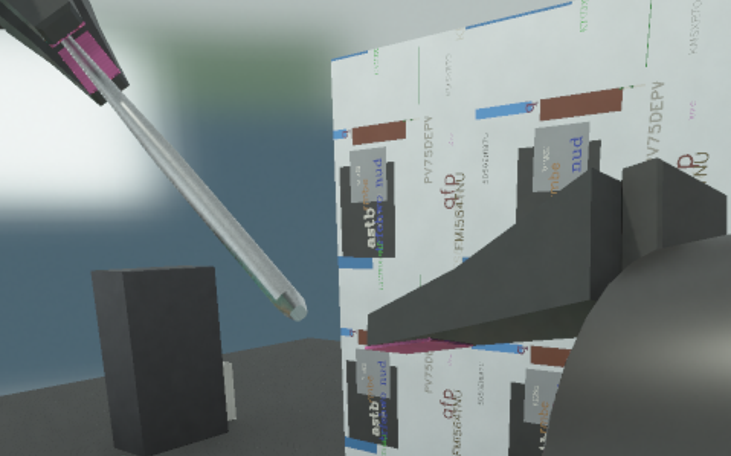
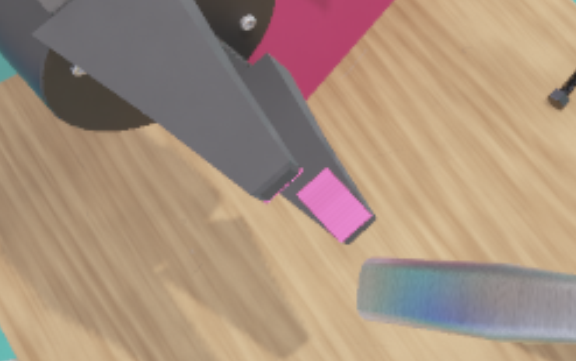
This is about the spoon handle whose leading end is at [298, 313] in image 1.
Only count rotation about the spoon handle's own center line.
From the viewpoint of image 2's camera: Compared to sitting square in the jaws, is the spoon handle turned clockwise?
yes
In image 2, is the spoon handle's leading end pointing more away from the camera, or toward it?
away
